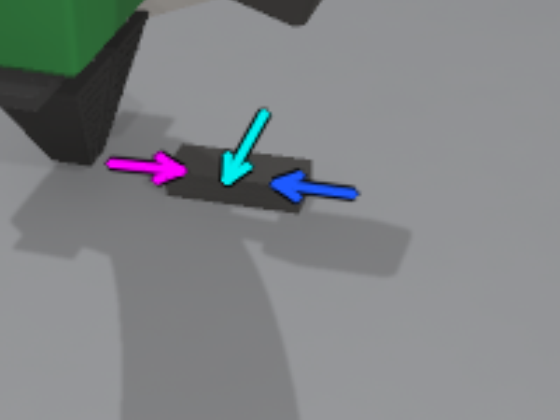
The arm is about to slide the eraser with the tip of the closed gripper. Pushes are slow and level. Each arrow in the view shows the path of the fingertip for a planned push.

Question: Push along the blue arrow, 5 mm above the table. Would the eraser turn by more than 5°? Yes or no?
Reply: No

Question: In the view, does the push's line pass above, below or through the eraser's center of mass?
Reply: Through it

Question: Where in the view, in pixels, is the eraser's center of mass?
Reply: (239, 177)

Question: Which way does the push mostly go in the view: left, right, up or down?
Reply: left
